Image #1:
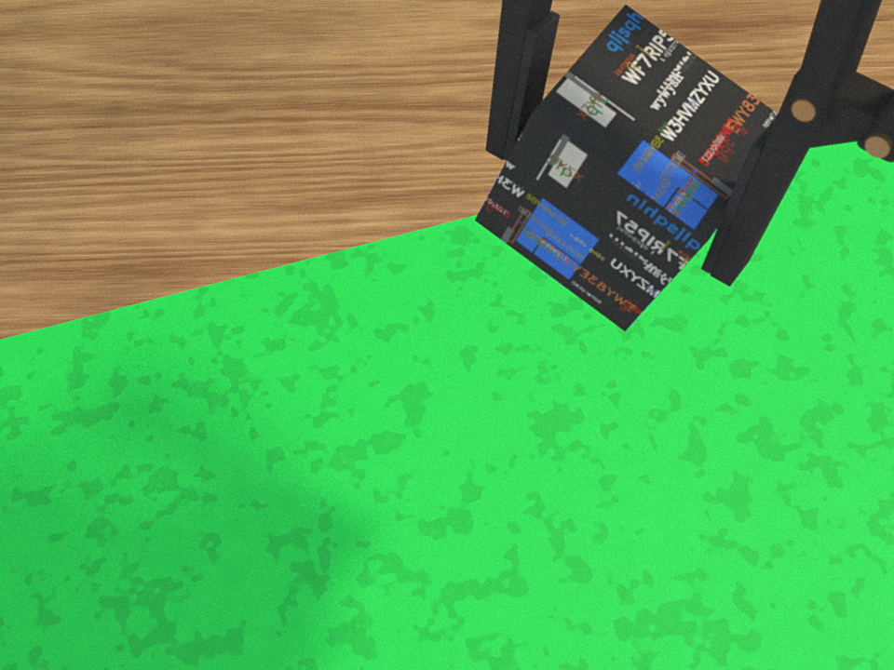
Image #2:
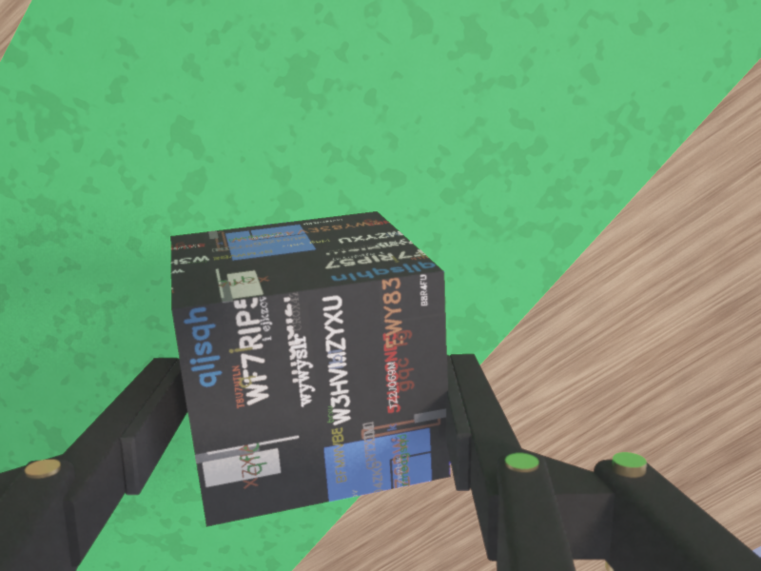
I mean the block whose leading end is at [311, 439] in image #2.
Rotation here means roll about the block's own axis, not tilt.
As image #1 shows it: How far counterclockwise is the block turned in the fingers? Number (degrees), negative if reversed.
-14.5

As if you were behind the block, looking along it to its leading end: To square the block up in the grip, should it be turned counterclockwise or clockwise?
clockwise
